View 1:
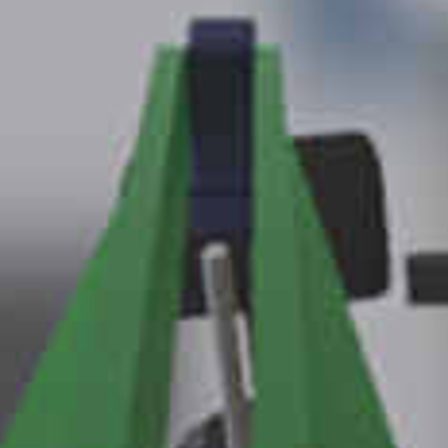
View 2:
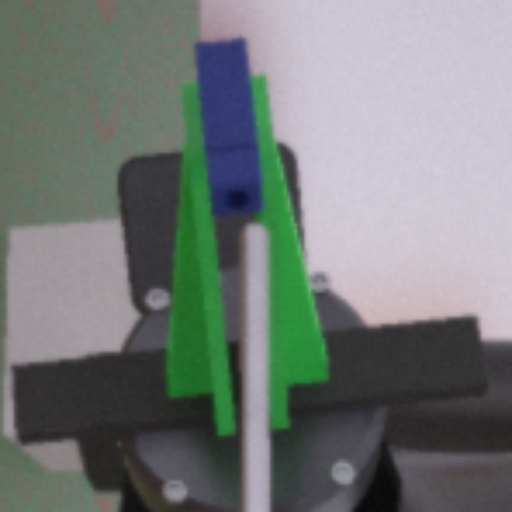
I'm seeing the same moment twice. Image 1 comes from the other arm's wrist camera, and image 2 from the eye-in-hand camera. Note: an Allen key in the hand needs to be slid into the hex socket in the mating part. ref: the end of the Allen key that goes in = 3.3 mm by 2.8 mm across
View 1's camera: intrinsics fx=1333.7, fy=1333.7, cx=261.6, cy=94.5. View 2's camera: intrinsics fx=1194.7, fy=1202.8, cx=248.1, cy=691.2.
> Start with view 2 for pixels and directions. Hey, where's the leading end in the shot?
(254, 230)
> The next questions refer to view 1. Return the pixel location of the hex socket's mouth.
(224, 216)
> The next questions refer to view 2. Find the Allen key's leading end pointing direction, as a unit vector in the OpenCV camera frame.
[0.00, -0.98, 0.19]
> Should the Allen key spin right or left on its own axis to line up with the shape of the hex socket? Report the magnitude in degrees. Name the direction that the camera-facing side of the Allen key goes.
Can't tell exactly from this view: somewhere between 12.0° left and 36.0° right. I'd look again from closer, or from another side.
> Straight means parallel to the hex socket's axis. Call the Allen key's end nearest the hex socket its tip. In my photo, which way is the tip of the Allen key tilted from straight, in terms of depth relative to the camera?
Toward the camera
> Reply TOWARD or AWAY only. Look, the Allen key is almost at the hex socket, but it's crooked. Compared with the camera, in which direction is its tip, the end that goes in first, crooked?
TOWARD
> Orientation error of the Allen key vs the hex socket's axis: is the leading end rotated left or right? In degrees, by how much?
Right, 5.7°
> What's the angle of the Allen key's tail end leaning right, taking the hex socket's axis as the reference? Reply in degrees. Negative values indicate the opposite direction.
-5.7
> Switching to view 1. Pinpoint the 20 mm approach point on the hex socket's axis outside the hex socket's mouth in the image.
(227, 350)
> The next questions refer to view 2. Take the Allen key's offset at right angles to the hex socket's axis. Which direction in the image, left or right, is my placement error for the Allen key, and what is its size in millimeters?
Right, 2 mm
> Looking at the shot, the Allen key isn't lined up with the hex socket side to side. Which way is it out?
Right
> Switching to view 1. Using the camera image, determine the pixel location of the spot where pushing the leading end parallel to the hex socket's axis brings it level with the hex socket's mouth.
(213, 173)
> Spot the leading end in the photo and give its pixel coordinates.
(215, 250)
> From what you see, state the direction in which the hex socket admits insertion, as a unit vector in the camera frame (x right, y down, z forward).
[0.00, -0.86, -0.52]
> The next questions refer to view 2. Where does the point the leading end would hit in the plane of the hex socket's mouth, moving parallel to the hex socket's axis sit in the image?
(245, 153)
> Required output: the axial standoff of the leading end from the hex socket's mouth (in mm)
11 mm
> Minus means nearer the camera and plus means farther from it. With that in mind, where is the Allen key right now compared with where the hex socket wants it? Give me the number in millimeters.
-8 mm
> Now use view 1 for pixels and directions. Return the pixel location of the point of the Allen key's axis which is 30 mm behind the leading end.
(240, 443)
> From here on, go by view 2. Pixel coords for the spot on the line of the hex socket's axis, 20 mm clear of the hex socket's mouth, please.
(251, 331)
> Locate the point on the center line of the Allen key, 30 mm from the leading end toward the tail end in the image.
(255, 462)
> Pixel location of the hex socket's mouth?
(237, 199)
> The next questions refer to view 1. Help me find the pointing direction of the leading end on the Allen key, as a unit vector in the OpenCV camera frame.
[-0.10, -0.90, -0.43]
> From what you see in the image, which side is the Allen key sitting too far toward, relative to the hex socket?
The left
